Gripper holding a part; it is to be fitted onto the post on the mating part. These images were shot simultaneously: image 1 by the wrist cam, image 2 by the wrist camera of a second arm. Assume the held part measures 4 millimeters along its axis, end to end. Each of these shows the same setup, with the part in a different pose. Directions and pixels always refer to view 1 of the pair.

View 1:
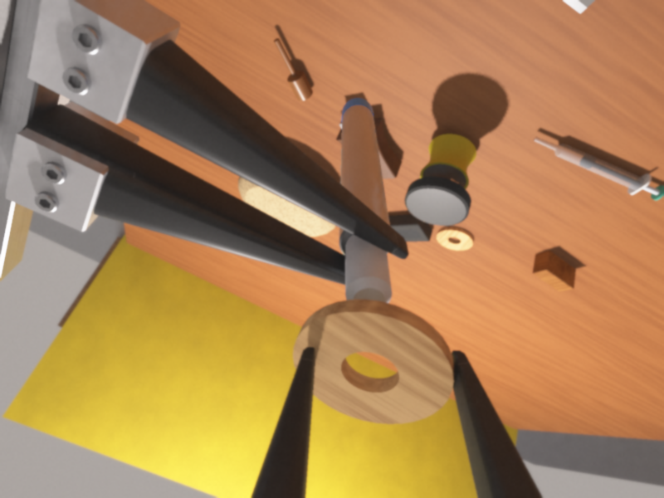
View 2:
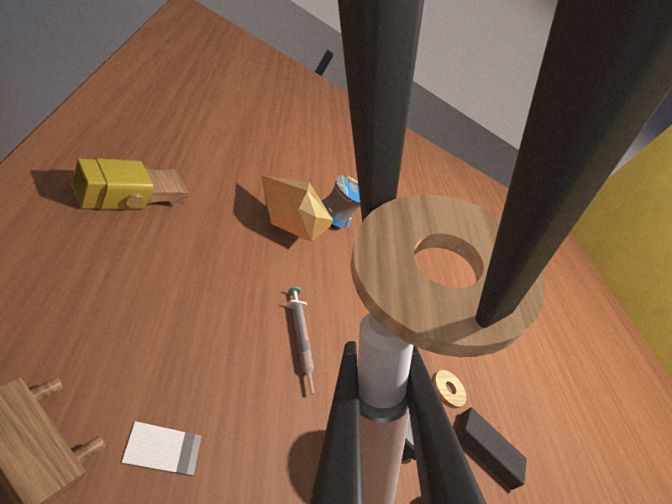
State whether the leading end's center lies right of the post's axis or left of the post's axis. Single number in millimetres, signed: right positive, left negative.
0

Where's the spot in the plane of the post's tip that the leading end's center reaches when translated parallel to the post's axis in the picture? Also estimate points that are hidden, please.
(371, 342)

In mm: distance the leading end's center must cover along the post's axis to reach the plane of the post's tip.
5 mm

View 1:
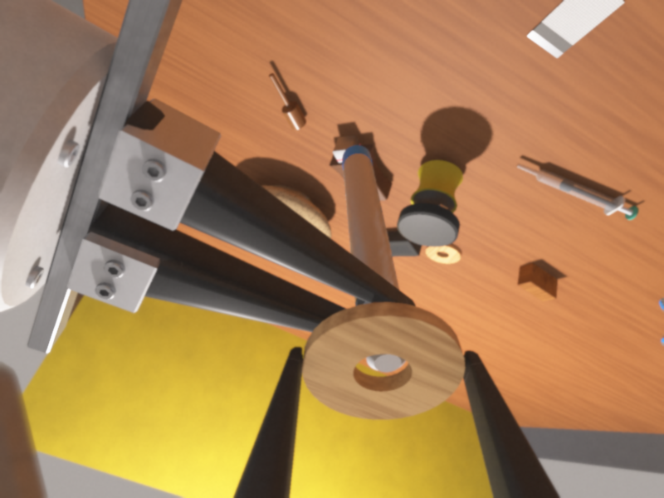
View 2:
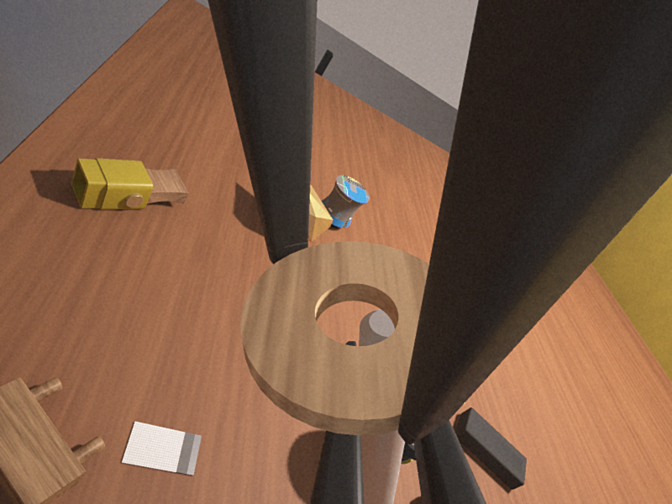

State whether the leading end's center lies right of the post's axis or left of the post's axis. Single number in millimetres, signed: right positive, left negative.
-1

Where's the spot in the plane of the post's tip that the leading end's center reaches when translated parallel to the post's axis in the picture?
(378, 338)

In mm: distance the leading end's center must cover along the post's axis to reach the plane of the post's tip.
6 mm

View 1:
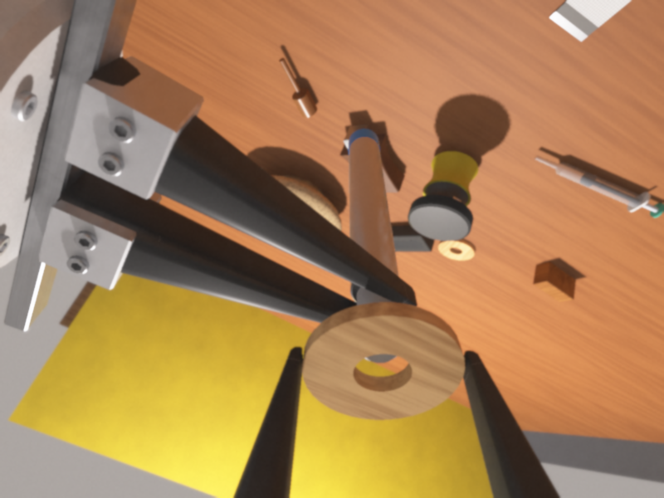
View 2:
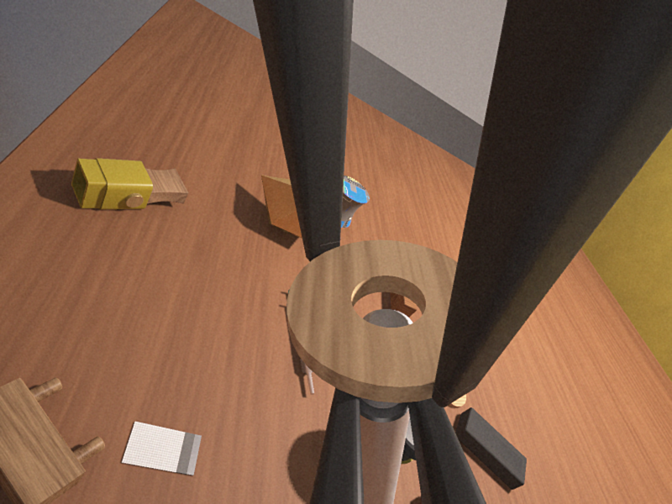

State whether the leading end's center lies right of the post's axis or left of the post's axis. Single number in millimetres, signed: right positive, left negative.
0

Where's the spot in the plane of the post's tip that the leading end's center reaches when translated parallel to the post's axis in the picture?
(380, 352)

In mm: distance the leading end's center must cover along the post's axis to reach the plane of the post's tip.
2 mm

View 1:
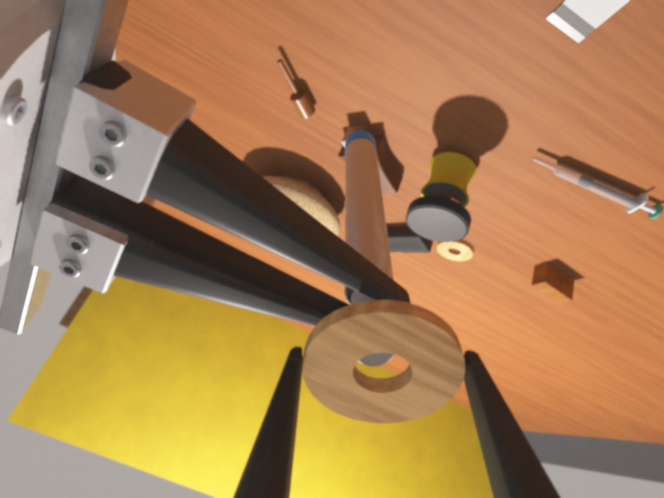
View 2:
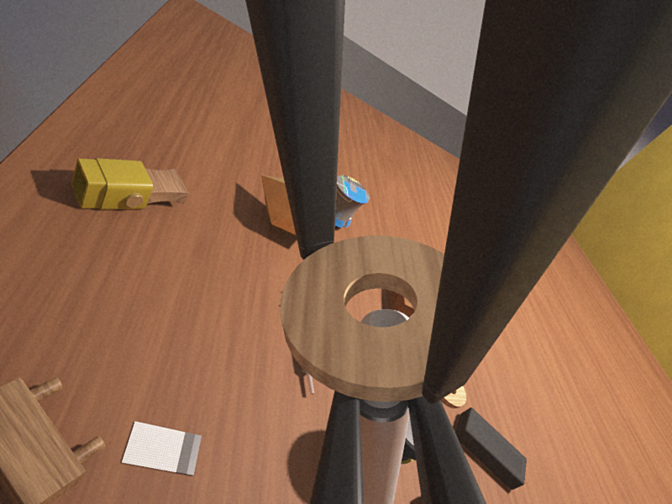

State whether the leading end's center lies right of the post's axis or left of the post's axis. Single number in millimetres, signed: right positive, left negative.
+2

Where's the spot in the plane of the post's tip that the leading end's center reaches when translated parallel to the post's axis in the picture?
(381, 354)

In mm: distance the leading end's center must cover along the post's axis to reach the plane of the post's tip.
1 mm

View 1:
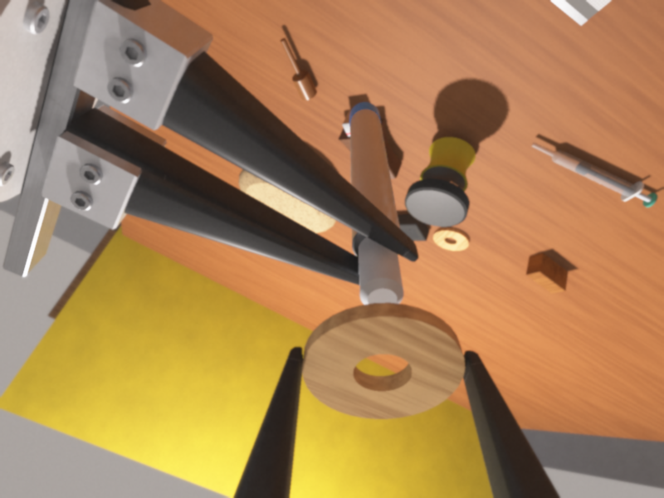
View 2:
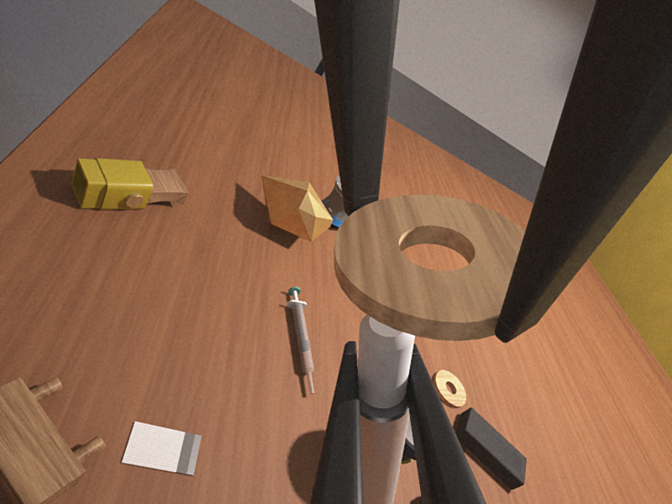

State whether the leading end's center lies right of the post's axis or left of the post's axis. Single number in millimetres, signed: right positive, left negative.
-1

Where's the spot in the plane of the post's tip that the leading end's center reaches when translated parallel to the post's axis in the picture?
(378, 327)

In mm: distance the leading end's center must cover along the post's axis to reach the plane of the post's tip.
10 mm

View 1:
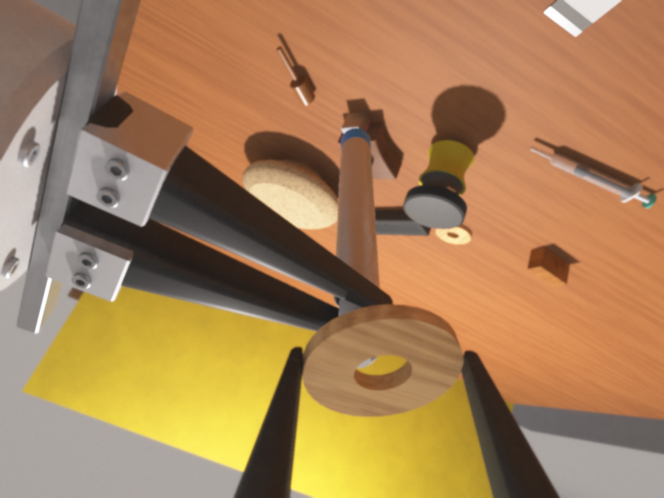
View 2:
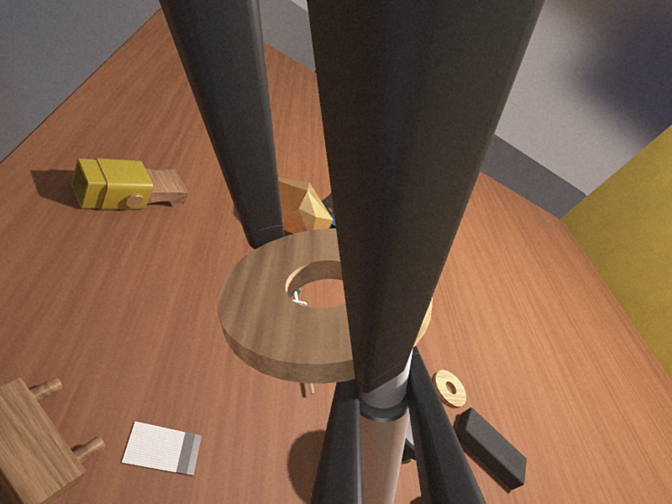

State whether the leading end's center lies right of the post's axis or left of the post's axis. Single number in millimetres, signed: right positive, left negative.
+6

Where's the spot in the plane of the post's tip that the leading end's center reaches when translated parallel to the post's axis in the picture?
(378, 335)

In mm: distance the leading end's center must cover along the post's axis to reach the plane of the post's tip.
7 mm
